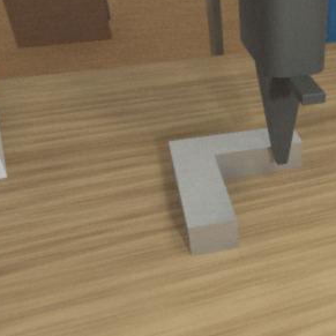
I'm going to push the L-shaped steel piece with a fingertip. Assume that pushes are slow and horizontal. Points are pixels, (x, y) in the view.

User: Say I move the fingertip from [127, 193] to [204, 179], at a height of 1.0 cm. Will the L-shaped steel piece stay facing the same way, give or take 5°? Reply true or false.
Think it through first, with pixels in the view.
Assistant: In the view, it goes mostly right.
The center of mass is at [223, 173].
The push's line passes through the center of mass.
Pushing right, through the center of mass, slides it with almost no turn.
Answer: true
